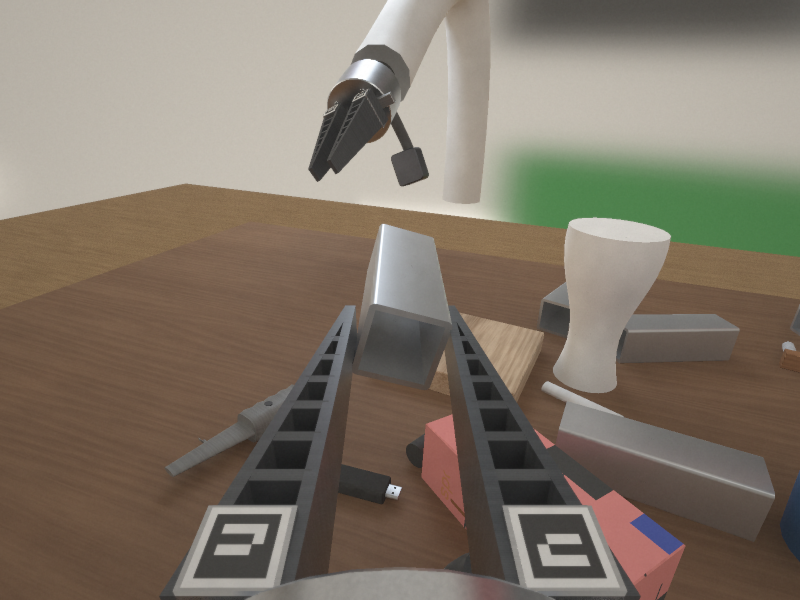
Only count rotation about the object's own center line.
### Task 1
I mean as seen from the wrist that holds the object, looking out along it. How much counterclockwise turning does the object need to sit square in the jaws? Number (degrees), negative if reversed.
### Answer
16.0
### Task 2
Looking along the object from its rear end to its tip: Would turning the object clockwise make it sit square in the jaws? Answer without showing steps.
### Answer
No
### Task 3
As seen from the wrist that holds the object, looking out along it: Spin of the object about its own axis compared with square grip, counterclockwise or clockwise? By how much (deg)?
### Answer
Clockwise, 16.0°
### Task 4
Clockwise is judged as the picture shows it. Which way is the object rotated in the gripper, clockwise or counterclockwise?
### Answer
Clockwise
